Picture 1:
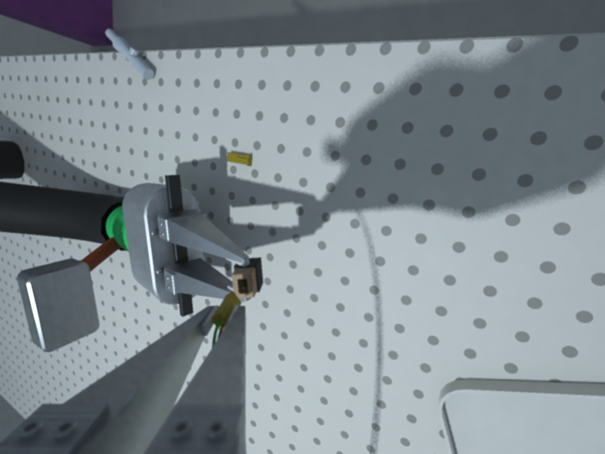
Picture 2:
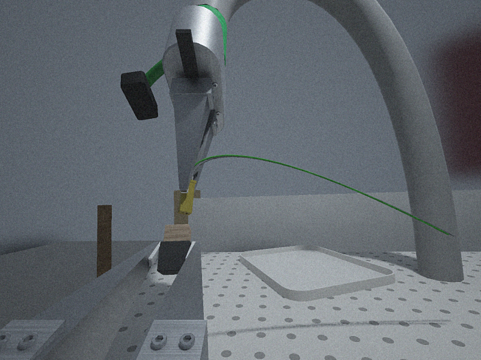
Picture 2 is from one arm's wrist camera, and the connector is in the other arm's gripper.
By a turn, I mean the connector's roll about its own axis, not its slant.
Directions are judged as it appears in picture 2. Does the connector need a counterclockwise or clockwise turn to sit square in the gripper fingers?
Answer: counterclockwise

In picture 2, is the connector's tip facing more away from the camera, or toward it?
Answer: toward

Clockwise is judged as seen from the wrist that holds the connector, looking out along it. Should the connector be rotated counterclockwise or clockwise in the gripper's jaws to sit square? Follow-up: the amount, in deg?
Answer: clockwise, 32 degrees

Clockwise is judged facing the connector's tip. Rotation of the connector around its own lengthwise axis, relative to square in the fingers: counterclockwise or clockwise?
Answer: clockwise
